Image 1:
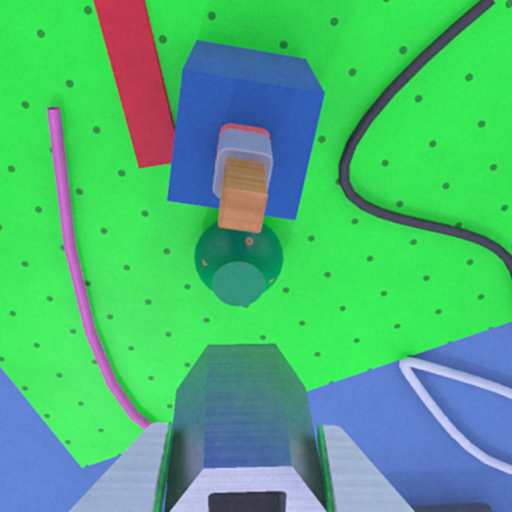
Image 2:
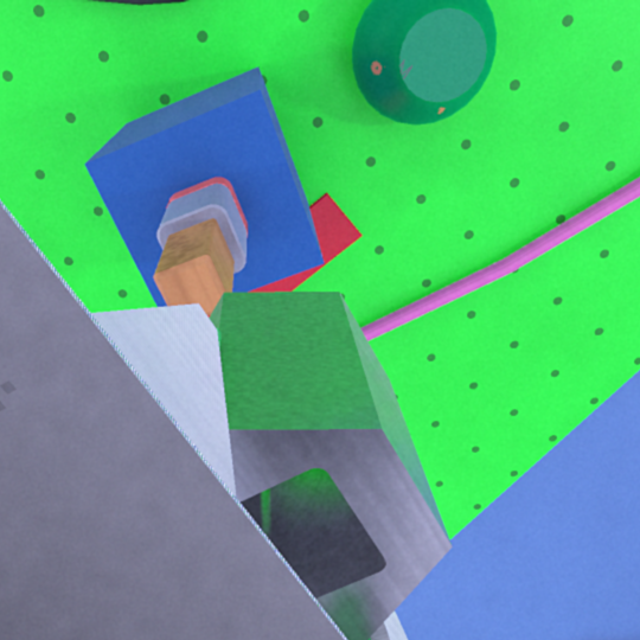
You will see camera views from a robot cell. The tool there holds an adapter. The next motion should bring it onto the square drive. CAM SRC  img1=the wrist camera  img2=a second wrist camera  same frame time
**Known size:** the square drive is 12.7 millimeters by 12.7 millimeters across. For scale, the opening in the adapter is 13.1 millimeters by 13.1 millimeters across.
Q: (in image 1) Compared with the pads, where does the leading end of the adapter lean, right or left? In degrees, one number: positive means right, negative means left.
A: -3
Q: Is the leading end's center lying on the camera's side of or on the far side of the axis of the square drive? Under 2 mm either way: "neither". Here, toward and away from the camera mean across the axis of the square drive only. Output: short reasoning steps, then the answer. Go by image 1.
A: Image 1: leading end at (241, 387), square drive at (242, 212)
Image 2: leading end at (280, 378), square drive at (192, 293)
Let g be the gap along the axis, d the offset away from image 1's camera, and s the offset to the right in image 1
s ≈ -0.2 mm
In image 1 it looks 38.3 mm out along the axis: 0.43 g + 0.9 d = 38.3
In image 2 it looks 8.5 mm out along the axis: 0.4 g - 0.64 d - 0.66 s = 8.5
Solving: g = 50.4 mm, d = 18.5 mm
Final answer: Far side
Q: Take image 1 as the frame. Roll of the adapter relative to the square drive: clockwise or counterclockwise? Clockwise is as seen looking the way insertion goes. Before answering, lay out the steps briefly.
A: Across its leading end, its midline runs from (180, 388) to (301, 386)
Matched to the square drive, that would run from (180, 381) to (300, 393)
So it's rolled about 9° counterclockwise
Final answer: Counterclockwise
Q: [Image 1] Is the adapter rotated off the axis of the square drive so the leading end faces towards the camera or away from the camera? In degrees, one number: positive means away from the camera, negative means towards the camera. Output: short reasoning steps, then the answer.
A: Leading end at (241, 387)
20 mm back along its center line: (244, 463)
If it were straight, that would be at (240, 463)
The difference has a component of 0.9 px away from the camera
At about 3.81 px/mm, that's 0.9 / 3.81 = 0.2 mm
Its rear end leans asin(0.2 / 20) = 1° that way, so its leading end points towards the camera
Final answer: -1
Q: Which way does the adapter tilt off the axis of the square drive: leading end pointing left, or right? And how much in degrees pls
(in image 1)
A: Left, 2 deg
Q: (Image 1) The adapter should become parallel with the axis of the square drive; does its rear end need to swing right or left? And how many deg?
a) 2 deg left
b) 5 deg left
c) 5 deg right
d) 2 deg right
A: a
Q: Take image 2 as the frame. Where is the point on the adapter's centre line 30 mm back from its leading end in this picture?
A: (290, 539)
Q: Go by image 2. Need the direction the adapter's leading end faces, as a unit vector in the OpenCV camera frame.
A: [0.01, -0.43, 0.90]
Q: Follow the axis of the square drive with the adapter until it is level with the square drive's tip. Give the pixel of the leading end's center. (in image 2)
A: (271, 249)
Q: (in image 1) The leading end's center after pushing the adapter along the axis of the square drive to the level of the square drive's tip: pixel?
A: (241, 269)
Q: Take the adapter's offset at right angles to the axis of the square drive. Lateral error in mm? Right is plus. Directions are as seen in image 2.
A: 15.2 mm
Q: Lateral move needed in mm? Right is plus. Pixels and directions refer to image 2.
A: -15.2 mm
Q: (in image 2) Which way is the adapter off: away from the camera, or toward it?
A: toward
